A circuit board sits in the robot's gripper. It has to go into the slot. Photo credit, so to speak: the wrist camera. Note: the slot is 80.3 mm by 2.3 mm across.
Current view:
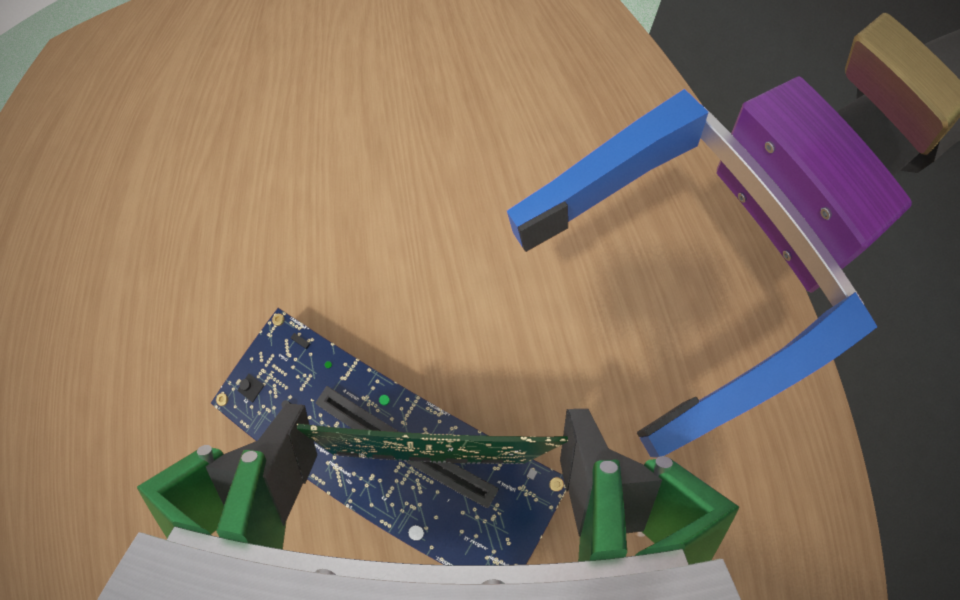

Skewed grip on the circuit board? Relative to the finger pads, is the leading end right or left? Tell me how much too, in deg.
7° left
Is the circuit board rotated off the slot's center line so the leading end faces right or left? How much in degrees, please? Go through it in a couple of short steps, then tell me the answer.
Leading end at (429, 460)
50 mm back along its center line: (432, 441)
If it were straight, that would be at (421, 446)
The difference has a component of 11.5 px right
At about 3.27 px/mm, that's 11.5 / 3.27 = 3.5 mm
Its upper end leans asin(3.5 / 50) = 4° that way, so its leading end points left
So: 4° left
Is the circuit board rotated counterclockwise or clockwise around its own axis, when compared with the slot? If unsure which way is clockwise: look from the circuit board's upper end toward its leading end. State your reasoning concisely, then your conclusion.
Across its leading end, its midline runs from (337, 454) to (519, 462)
Matched to the slot, that would run from (352, 412) to (509, 504)
So it's rolled about 29° counterclockwise
So: counterclockwise
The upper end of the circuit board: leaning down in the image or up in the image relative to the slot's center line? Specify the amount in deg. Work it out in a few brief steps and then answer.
Leading end at (429, 460)
50 mm back along its center line: (432, 441)
If it were straight, that would be at (421, 446)
The difference has a component of 4.7 px up in the image
At about 3.2 px/mm, that's 4.7 / 3.2 = 1.5 mm
Its upper end leans asin(1.5 / 50) = 2° that way, so its leading end points down in the image
So: 2° up
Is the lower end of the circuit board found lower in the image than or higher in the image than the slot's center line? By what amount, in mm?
5.6 mm lower
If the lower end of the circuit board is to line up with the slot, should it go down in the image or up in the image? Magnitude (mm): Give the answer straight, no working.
5.6 mm up
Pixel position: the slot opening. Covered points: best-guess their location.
(403, 446)
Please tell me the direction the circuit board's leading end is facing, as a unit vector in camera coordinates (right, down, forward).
[-0.13, 0.45, 0.88]
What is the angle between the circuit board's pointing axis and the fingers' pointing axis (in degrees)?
50
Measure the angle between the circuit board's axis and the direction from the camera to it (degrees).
7
